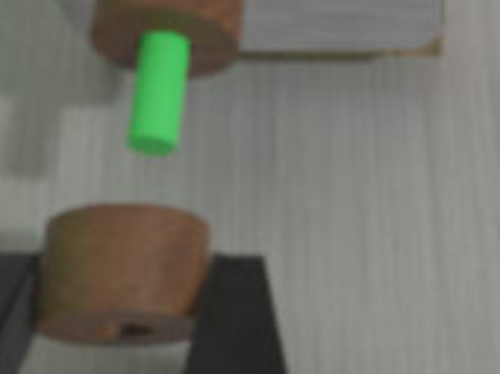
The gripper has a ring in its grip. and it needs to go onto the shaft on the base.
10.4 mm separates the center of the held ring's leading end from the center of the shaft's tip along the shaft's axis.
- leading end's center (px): [129, 227]
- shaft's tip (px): [151, 146]
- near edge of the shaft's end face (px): [152, 136]
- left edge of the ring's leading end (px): [45, 225]
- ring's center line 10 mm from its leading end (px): [124, 312]
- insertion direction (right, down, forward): [0.01, -0.88, 0.47]
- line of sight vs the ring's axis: 72.6°
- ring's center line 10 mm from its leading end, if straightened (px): [117, 311]
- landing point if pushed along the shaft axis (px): [140, 146]
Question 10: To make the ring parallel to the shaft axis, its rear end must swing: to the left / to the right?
left
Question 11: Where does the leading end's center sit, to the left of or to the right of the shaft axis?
left
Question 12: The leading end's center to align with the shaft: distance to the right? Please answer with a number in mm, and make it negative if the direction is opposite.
1.2
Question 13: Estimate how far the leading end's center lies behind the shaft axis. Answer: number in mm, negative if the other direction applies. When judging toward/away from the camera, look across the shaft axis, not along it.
0.6
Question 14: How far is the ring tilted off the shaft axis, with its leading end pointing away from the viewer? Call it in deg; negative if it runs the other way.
-1.4
